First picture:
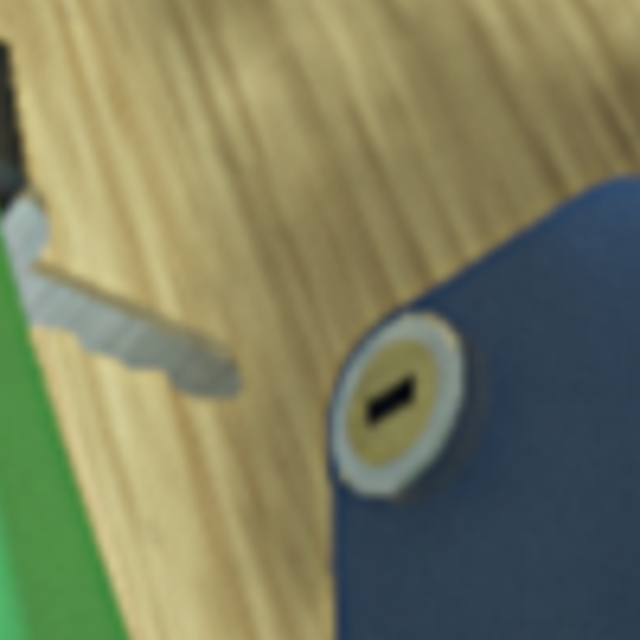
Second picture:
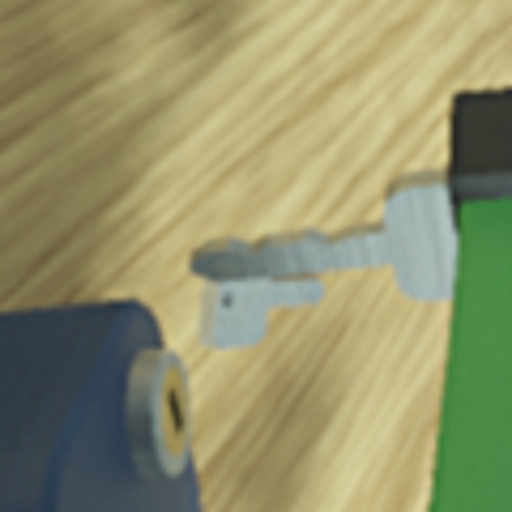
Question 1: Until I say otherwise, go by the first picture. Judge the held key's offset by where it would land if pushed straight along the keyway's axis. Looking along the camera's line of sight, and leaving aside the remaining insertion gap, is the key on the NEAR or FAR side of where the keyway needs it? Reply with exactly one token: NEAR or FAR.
FAR

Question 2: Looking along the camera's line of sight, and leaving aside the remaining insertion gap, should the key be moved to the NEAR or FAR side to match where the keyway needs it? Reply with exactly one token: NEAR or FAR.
NEAR

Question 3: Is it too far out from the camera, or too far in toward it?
Too far out from the camera, 19 mm.

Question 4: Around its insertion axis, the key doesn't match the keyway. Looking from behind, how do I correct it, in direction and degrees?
Clockwise by 14°
